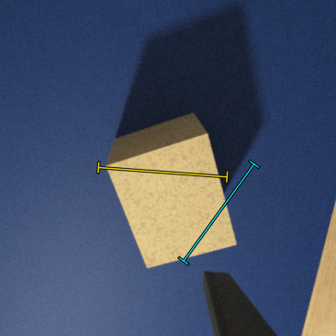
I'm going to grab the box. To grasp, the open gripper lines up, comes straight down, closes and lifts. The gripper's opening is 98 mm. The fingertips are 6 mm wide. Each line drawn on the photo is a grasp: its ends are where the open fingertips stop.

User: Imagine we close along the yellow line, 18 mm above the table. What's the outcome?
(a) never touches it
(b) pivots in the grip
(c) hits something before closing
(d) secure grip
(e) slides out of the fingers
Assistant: d
